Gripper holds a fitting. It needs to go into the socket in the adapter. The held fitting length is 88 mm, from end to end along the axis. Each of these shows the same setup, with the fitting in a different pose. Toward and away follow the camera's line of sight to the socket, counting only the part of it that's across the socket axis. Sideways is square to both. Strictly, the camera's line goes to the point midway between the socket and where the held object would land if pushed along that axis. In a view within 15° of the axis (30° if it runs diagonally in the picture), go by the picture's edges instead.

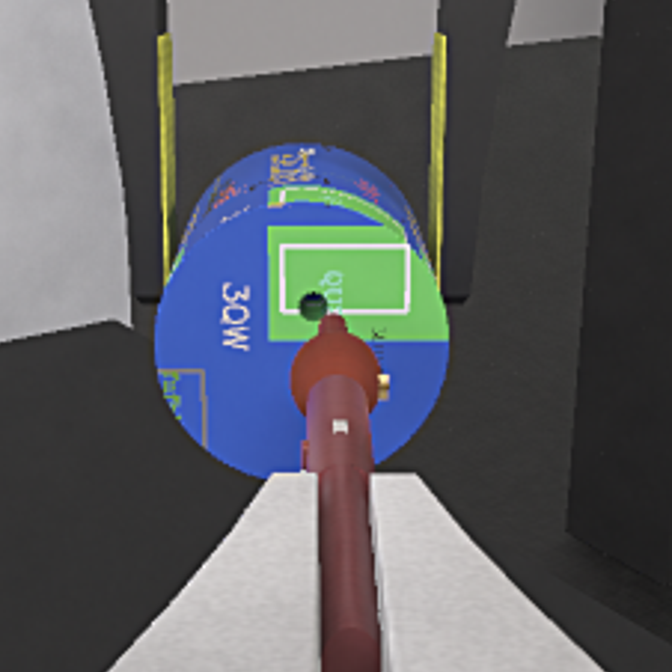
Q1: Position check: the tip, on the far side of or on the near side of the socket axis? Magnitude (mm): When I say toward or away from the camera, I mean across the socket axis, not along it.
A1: far side, 0.1 mm

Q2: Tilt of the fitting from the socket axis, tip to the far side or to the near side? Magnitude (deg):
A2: 0 degrees

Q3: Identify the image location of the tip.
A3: (332, 326)

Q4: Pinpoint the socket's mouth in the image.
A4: (313, 307)

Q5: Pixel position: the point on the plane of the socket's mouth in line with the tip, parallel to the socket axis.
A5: (331, 307)

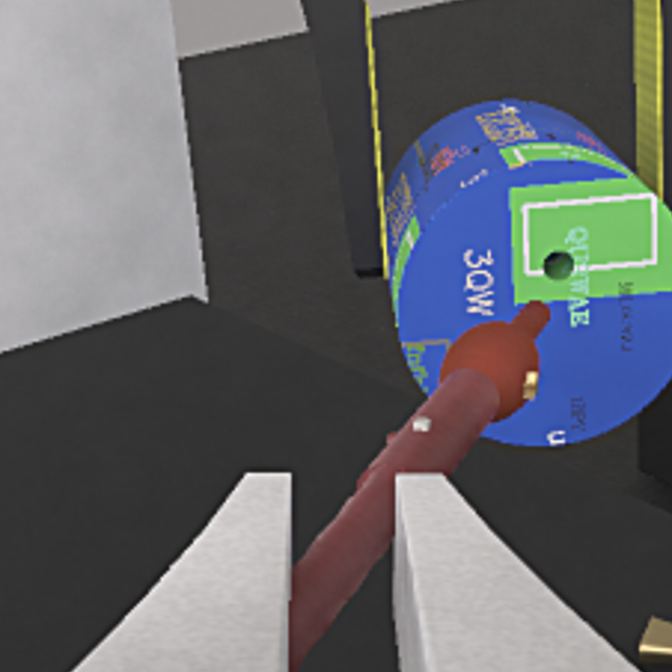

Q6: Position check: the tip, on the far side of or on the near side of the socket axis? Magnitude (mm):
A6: far side, 0.1 mm

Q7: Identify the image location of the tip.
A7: (536, 313)

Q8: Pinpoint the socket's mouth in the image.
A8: (558, 265)

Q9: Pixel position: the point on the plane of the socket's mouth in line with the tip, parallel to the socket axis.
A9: (523, 285)

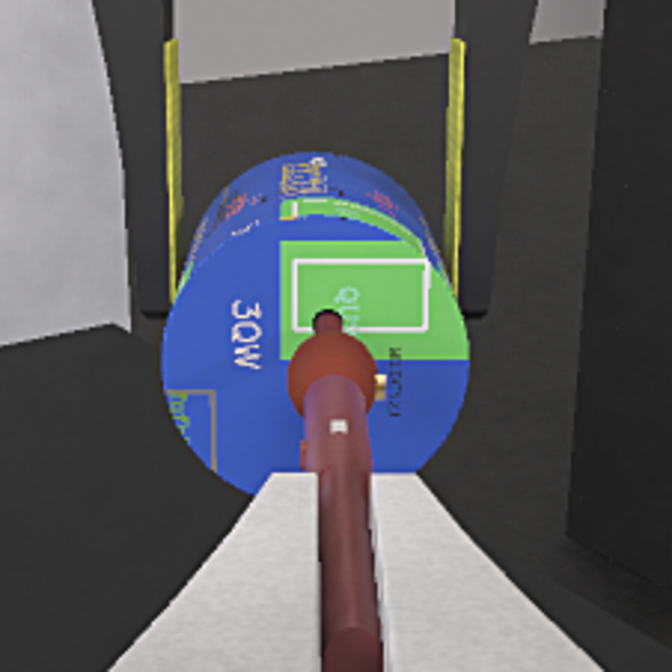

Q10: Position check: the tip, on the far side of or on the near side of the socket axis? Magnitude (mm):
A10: far side, 0.1 mm

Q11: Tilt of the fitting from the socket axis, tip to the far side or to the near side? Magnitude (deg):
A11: 0 degrees

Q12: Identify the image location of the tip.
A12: (328, 326)

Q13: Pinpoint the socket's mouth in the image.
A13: (327, 324)

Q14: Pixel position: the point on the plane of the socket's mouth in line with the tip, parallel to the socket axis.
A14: (328, 325)

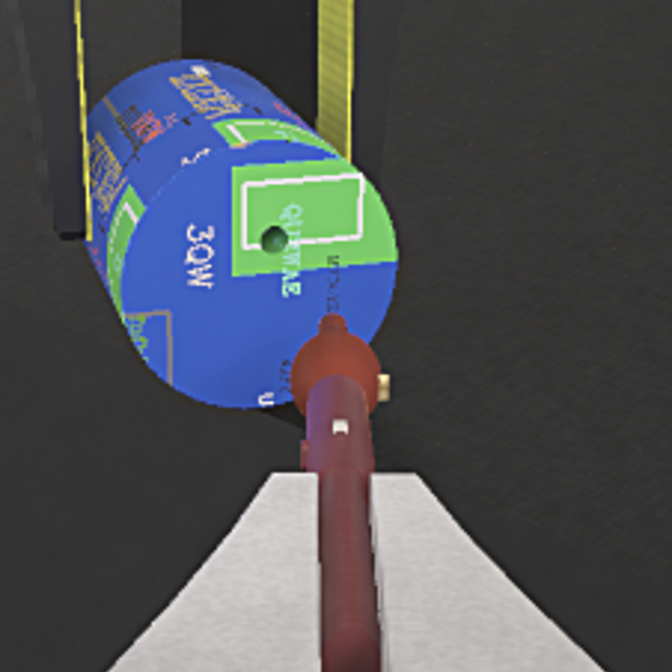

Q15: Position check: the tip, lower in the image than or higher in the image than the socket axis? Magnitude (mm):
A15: lower, 4.8 mm

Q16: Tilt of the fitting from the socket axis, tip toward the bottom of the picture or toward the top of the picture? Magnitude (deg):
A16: down, 7 degrees

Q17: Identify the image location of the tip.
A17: (332, 326)

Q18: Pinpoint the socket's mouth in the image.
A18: (274, 240)

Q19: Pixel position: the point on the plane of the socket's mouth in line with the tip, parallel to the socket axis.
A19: (288, 270)

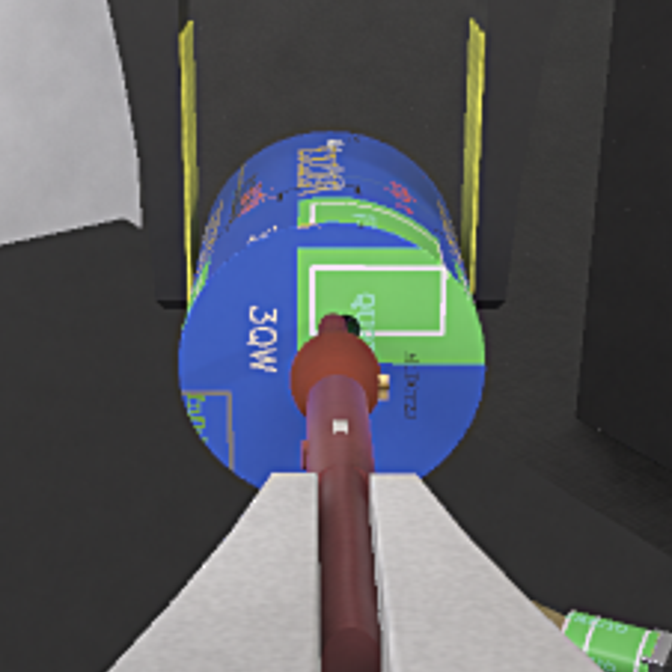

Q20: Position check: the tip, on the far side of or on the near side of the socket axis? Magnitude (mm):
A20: near side, 0.6 mm

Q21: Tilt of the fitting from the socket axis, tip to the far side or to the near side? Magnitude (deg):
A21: far side, 5 degrees

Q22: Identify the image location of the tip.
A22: (332, 326)

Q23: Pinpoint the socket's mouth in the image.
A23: (344, 329)

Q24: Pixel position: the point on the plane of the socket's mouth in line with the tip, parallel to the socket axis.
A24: (332, 325)

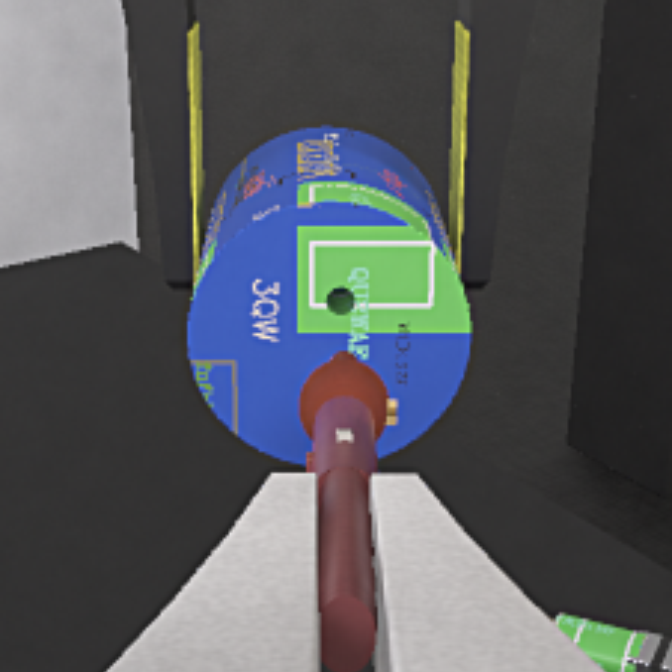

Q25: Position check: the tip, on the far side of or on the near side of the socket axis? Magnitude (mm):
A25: far side, 2.6 mm

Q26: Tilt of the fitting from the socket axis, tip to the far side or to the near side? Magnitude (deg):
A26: far side, 9 degrees

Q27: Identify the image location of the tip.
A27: (344, 363)

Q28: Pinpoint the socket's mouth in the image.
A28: (340, 301)

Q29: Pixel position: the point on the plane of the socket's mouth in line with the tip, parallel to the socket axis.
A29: (341, 318)

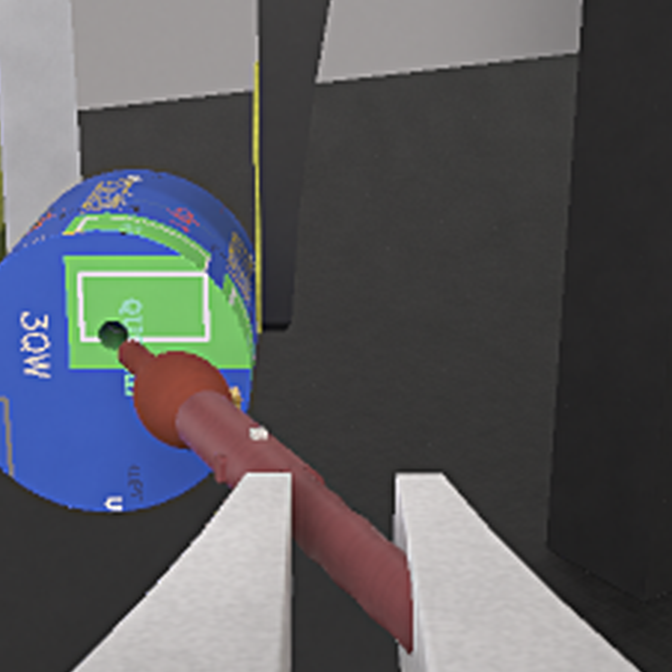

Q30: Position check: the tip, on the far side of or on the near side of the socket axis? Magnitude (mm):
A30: near side, 2.3 mm

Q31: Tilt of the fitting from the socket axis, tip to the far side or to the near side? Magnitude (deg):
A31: far side, 11 degrees

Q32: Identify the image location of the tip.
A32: (130, 353)

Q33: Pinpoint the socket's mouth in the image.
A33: (113, 335)

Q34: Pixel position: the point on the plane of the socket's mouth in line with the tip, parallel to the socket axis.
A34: (140, 328)

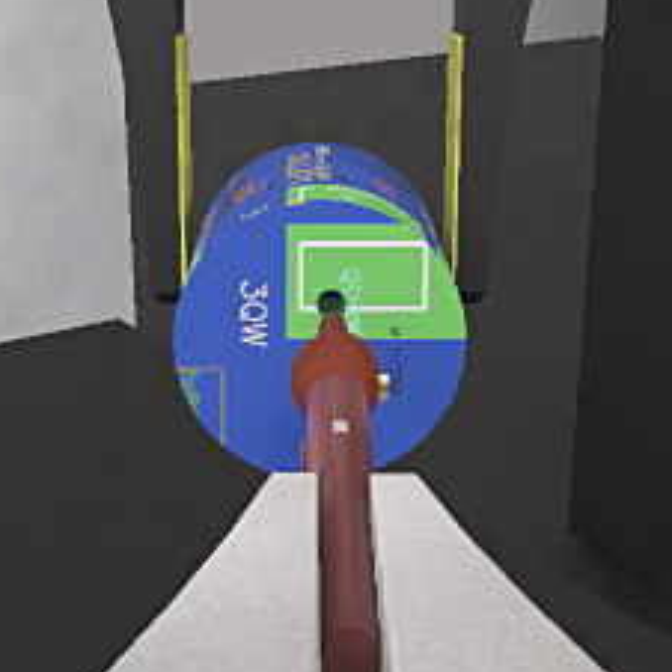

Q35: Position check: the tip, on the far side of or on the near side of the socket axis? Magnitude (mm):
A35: 0.0 mm

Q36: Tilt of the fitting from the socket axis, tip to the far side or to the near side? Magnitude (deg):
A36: 0 degrees

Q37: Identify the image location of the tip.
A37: (332, 326)

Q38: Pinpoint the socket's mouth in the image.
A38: (331, 304)

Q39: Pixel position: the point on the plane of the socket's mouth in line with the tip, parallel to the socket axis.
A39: (331, 304)
